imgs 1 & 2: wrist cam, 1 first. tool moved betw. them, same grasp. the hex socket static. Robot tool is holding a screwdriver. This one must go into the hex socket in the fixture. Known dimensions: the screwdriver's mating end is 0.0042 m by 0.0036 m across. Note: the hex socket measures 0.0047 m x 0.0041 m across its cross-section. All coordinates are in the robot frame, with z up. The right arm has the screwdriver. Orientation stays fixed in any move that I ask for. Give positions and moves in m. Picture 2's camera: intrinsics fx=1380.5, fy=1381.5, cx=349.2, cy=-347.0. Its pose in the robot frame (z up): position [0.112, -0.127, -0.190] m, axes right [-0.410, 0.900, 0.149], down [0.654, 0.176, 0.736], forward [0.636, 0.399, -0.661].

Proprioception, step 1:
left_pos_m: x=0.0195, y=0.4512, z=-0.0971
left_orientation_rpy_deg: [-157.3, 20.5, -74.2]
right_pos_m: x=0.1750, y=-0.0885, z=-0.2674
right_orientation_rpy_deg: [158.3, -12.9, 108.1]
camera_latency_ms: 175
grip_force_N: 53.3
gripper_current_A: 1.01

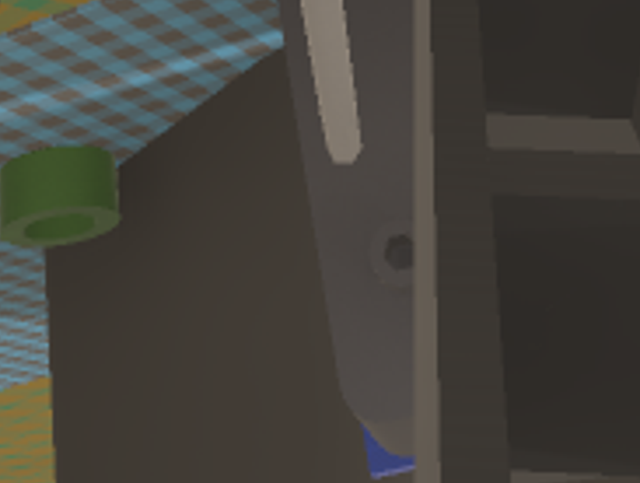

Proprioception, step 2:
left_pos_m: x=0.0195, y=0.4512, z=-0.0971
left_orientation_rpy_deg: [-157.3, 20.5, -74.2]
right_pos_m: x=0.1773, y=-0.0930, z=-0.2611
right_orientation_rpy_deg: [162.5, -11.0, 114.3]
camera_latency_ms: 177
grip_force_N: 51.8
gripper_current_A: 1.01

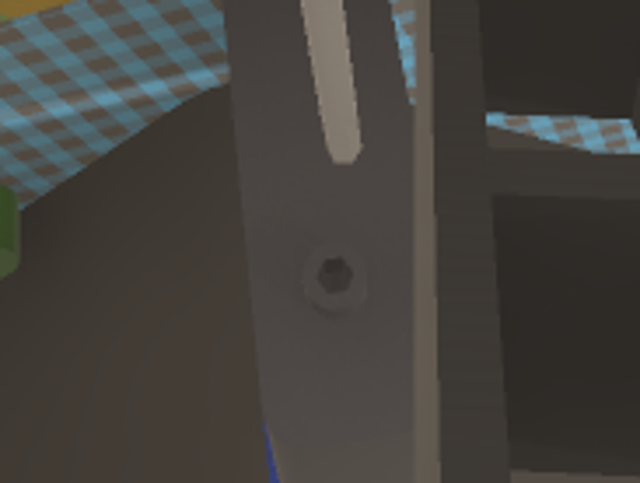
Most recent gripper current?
1.01 A
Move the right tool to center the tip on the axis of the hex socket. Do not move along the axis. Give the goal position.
x=0.1785, y=-0.0956, z=-0.2514
